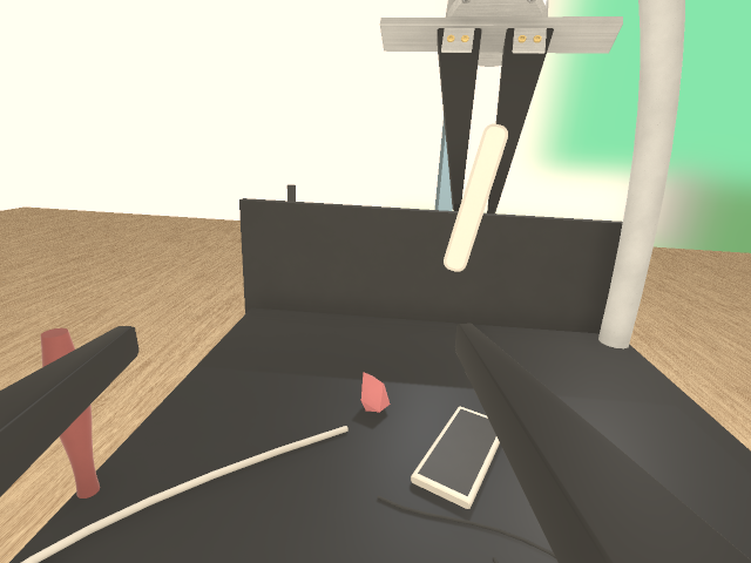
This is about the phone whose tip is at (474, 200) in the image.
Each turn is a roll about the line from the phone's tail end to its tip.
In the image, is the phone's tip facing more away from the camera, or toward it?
Toward
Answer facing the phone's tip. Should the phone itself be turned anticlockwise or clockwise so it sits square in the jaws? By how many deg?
Anticlockwise, 11°
